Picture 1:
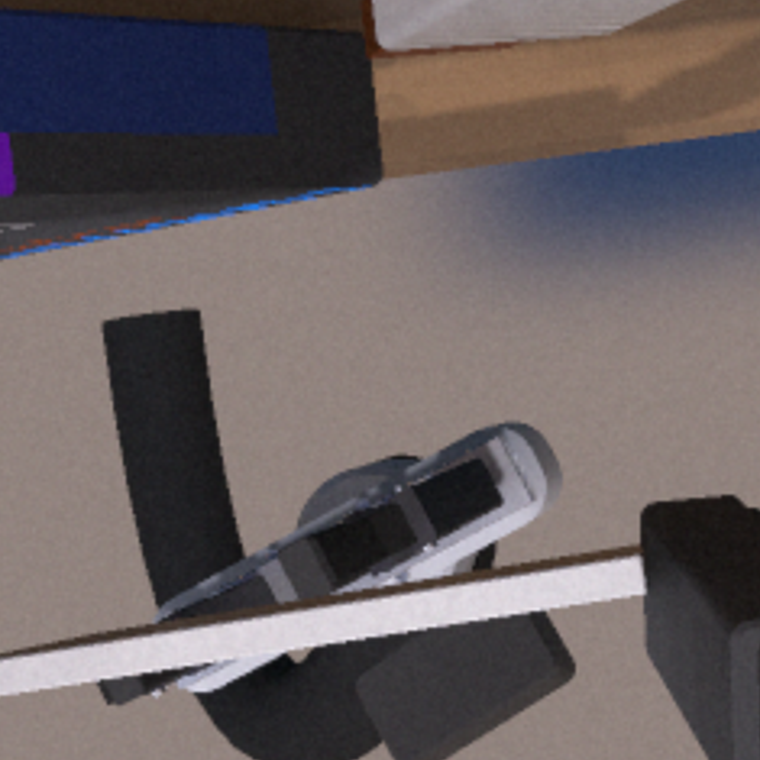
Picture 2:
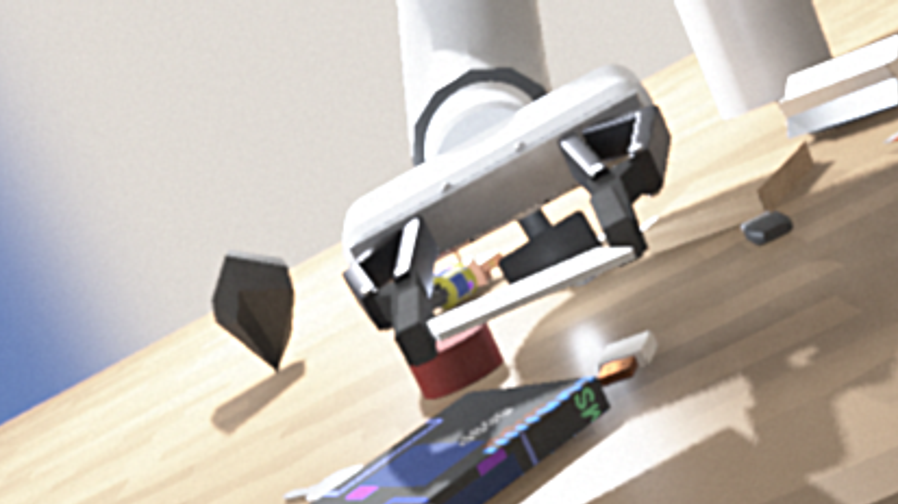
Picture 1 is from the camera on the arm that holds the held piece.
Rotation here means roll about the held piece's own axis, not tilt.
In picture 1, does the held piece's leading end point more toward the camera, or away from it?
away
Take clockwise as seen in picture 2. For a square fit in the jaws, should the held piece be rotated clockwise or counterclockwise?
counterclockwise
